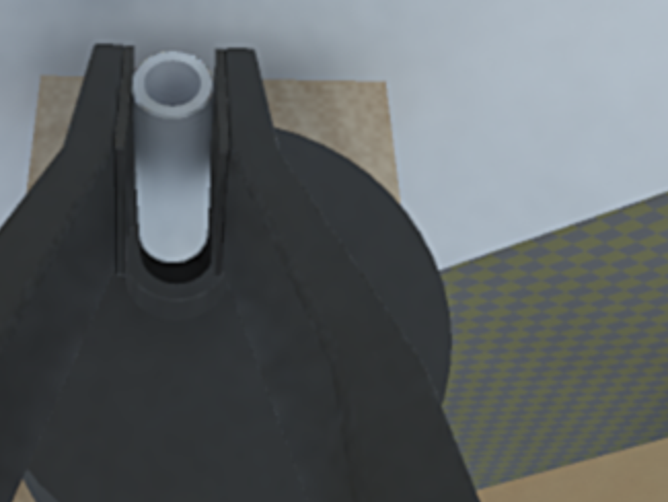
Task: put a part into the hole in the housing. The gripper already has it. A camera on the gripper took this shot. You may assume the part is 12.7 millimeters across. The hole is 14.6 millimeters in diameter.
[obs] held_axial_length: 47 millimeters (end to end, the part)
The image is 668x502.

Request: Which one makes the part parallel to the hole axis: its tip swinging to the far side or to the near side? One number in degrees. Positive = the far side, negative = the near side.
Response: 0
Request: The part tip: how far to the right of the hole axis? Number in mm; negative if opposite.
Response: -0.7
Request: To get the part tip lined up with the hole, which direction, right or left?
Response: Right
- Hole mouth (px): [177, 250]
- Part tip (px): [173, 231]
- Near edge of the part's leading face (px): [173, 261]
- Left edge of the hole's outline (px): [139, 250]
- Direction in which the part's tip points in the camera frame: [-0.06, 0.59, 0.80]
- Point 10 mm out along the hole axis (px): [177, 225]
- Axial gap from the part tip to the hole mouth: 7.1 mm
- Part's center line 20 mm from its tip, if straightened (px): [173, 175]
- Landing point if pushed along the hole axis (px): [173, 248]
